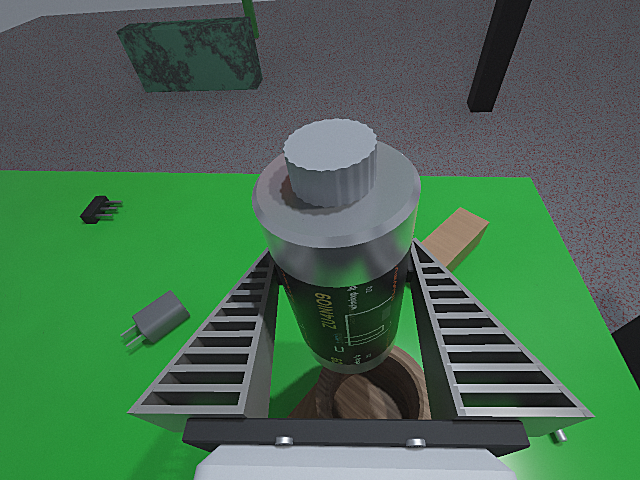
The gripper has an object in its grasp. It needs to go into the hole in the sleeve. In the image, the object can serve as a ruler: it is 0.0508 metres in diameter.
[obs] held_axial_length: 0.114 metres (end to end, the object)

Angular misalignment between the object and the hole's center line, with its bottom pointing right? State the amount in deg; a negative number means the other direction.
2

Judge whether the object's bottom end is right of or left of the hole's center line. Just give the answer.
Left

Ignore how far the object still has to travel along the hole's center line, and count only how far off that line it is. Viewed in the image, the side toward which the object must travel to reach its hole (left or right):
Right

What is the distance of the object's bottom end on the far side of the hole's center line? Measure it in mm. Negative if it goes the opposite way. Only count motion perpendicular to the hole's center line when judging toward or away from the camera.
23.4

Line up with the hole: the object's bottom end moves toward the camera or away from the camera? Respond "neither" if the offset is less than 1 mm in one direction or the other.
Toward

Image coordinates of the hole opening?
x=373, y=395

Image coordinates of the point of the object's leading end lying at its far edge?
x=353, y=290

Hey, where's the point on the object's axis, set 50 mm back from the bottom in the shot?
x=343, y=275

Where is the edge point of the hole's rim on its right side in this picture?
x=420, y=402

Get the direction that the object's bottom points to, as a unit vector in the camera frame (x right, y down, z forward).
[0.12, 0.65, 0.75]

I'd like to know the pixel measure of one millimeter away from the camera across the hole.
1.9

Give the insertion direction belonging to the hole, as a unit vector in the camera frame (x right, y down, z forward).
[0.08, 0.65, 0.75]

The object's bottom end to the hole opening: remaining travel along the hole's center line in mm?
Hard to tell when looking along the axis: probably 30 to 51 mm. A side view would settle it.

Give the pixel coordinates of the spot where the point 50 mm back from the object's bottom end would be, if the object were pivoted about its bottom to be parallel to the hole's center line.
x=348, y=275

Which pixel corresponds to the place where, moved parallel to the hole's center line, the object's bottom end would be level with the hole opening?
x=349, y=351
